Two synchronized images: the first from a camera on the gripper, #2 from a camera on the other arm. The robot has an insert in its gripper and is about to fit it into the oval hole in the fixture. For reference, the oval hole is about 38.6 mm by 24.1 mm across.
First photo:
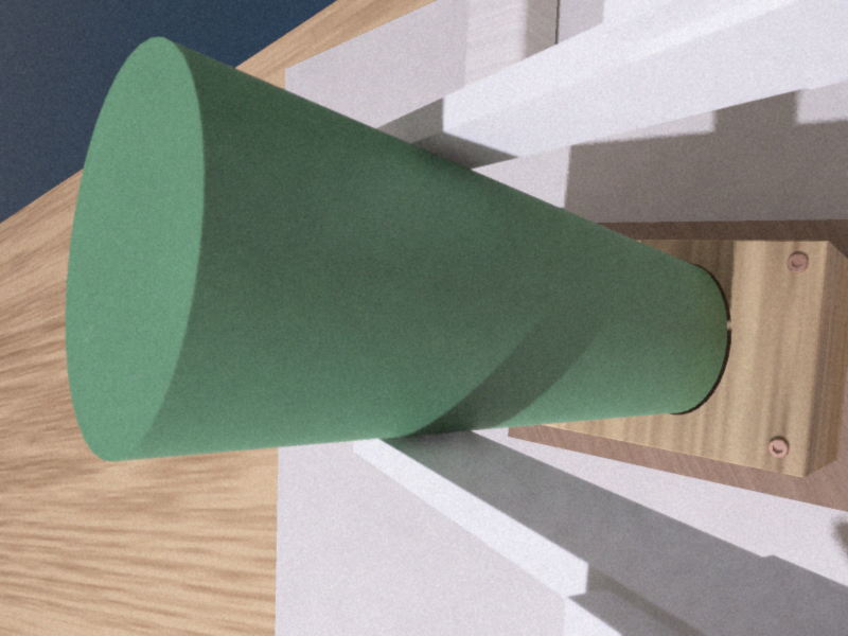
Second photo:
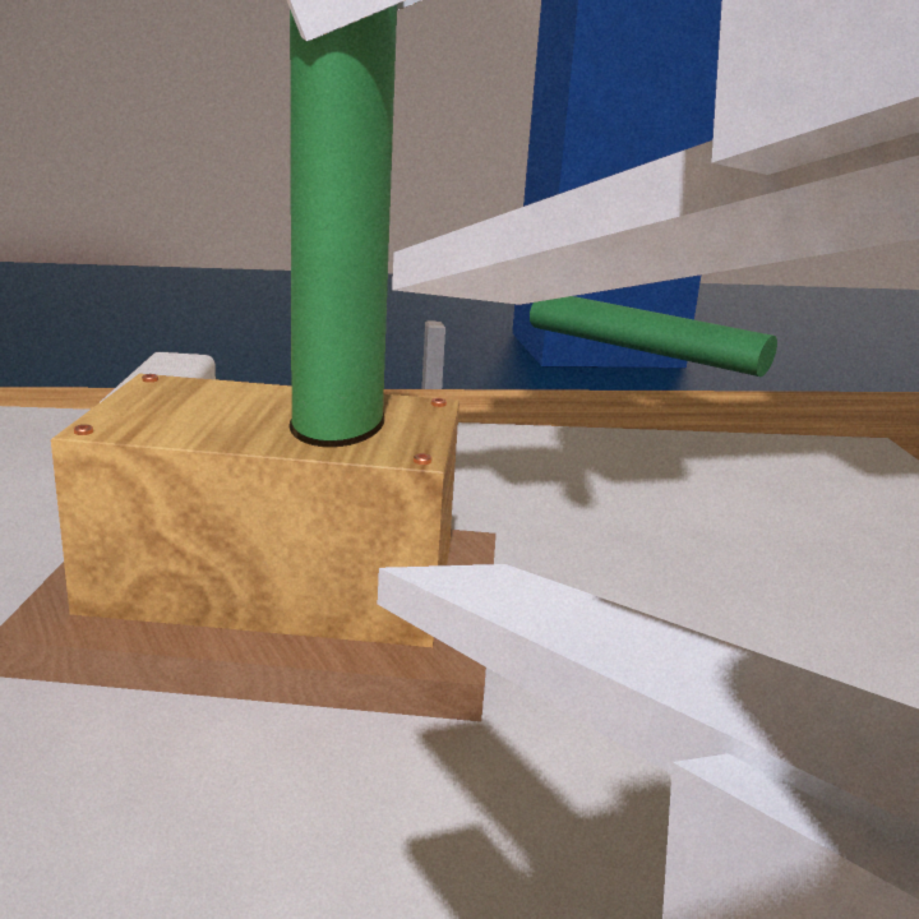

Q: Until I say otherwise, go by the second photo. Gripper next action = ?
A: It's lined up and straight, so guide it straight in.
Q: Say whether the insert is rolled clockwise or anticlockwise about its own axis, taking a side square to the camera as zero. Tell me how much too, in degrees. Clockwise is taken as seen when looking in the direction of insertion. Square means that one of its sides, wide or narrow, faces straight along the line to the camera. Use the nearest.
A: Clockwise, 10.5°
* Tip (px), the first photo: (678, 338)
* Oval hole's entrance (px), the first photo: (680, 338)
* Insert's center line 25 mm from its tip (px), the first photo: (640, 331)
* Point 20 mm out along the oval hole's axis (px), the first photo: (651, 334)
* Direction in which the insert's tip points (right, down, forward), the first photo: [0.63, 0.08, 0.77]
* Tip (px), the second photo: (338, 414)
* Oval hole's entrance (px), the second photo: (338, 420)
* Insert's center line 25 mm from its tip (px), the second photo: (339, 320)
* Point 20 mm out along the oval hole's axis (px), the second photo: (339, 346)
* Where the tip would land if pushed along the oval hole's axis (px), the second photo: (338, 420)
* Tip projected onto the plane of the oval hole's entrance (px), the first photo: (680, 338)
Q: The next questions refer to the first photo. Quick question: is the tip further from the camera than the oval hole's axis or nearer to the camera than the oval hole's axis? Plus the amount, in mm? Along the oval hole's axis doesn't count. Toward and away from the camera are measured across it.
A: 0.0 mm
